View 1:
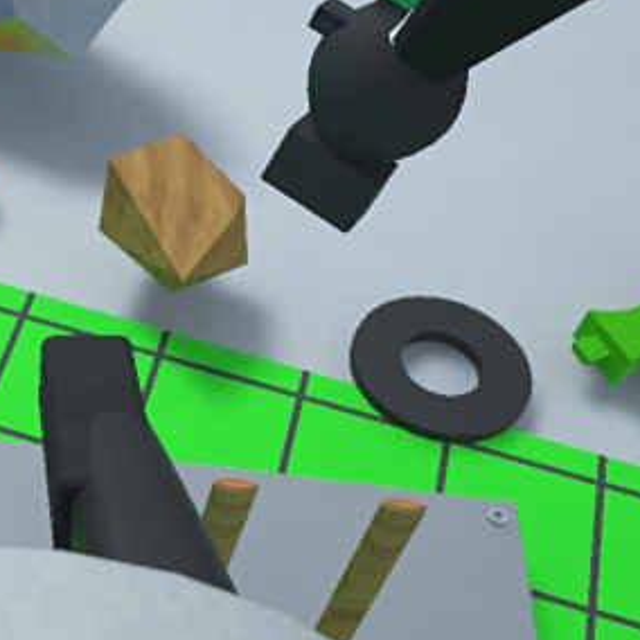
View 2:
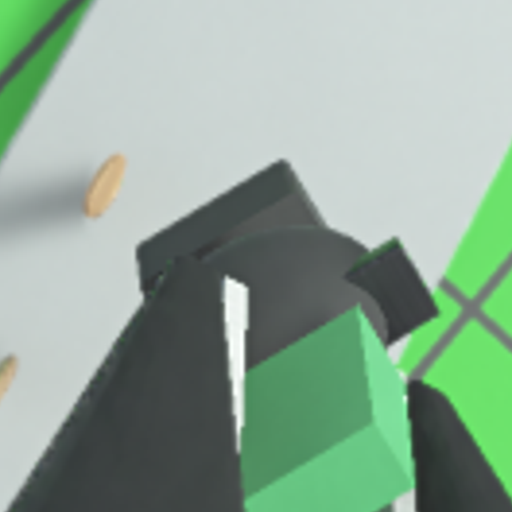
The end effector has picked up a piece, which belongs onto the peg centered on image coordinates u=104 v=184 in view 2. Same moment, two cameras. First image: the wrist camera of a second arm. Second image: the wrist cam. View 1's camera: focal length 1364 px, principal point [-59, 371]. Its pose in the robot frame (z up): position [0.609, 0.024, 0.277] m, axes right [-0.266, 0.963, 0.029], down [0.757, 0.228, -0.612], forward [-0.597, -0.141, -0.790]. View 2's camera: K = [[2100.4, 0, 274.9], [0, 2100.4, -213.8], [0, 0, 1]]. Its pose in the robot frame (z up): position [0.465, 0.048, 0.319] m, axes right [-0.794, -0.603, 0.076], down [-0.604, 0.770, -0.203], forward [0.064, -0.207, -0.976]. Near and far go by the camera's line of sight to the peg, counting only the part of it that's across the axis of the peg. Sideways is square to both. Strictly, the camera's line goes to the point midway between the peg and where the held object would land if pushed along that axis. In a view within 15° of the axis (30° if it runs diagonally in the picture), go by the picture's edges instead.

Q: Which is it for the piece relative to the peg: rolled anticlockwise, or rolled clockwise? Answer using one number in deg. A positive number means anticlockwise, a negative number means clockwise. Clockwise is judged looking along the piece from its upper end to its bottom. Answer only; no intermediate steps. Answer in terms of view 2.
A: -29.0

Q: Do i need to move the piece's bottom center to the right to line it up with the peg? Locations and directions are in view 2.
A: No

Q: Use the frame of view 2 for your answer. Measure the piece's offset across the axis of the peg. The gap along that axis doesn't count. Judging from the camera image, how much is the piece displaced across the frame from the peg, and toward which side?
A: 11.6 mm toward the right

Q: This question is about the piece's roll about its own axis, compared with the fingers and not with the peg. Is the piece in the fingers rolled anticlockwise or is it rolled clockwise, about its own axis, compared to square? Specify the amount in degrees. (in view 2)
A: 28.7 degrees clockwise

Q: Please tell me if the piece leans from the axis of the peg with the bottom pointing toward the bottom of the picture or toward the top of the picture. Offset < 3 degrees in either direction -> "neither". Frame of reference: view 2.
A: Up

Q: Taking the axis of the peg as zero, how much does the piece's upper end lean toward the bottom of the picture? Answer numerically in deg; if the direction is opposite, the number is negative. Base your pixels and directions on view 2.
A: 19.6

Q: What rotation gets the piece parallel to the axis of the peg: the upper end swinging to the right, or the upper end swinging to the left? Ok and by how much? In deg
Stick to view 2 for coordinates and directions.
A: 2.3 degrees left

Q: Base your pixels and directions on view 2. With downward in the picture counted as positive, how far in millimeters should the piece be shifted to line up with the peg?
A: -6.3 mm

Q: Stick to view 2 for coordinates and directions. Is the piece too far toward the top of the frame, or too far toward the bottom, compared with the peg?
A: Too far toward the bottom
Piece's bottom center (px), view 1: [313, 195]
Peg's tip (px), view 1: [236, 482]
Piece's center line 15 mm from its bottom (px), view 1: [366, 111]
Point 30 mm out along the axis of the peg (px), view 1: [275, 377]
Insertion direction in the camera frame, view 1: [-0.03, 0.61, 0.79]
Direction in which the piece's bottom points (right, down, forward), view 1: [-0.32, 0.70, 0.64]
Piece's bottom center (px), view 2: [238, 248]
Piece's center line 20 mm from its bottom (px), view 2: [262, 342]
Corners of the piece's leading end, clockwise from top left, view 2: [131, 246], [284, 154], [343, 251], [191, 341]
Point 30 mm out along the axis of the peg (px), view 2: [103, 179]
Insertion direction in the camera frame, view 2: [-0.08, 0.20, 0.98]
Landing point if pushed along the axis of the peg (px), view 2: [208, 242]
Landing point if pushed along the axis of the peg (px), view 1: [235, 421]

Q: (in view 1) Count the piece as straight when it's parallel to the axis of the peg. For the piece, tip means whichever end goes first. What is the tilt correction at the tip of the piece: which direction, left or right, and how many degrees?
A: Right, 12.2°

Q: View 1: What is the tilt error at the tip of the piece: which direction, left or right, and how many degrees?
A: Left, 12.2°
